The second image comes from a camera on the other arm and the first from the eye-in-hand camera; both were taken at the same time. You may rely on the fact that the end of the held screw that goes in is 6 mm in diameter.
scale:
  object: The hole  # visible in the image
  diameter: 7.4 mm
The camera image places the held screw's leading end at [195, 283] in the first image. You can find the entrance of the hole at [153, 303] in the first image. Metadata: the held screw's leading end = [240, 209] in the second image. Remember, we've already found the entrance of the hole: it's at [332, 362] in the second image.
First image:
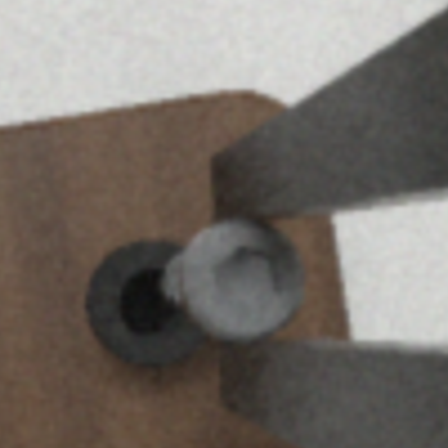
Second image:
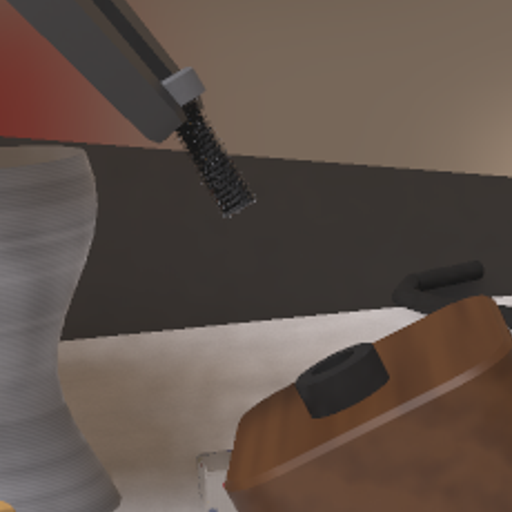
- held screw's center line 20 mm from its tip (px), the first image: [242, 280]
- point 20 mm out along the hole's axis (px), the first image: [176, 304]
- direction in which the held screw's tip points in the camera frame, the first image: [-0.06, -0.01, 1.00]
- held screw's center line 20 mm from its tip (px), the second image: [168, 89]
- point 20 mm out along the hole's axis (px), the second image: [270, 245]
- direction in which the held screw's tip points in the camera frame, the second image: [0.49, 0.84, 0.23]
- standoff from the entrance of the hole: 27.0 mm
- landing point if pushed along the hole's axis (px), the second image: [325, 369]
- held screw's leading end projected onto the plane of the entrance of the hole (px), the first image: [162, 284]
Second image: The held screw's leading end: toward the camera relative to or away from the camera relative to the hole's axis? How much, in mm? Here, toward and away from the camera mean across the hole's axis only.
toward, 1.6 mm
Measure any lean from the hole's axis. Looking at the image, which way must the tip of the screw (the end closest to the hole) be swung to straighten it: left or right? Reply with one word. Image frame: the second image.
left
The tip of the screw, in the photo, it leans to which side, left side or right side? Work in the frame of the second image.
right
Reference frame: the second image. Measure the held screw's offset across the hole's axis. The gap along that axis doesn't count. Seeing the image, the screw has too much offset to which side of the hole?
The left
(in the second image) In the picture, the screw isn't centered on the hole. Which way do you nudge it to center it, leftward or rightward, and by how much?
Rightward, 1.4 mm
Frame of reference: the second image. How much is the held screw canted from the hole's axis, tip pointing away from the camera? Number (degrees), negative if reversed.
-1
